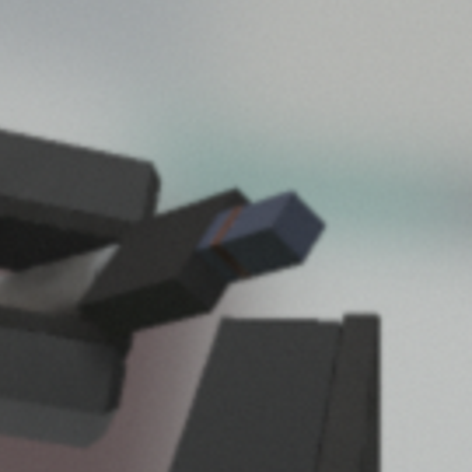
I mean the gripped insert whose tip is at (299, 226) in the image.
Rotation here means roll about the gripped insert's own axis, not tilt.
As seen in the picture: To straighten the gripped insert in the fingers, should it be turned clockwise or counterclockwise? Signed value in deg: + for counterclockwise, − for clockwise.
24
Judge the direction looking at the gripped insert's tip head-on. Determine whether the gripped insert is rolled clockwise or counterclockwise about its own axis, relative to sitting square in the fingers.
Clockwise
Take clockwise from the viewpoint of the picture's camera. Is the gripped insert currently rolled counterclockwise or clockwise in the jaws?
Clockwise
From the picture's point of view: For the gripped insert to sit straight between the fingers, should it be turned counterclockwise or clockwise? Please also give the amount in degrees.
Counterclockwise, 24°
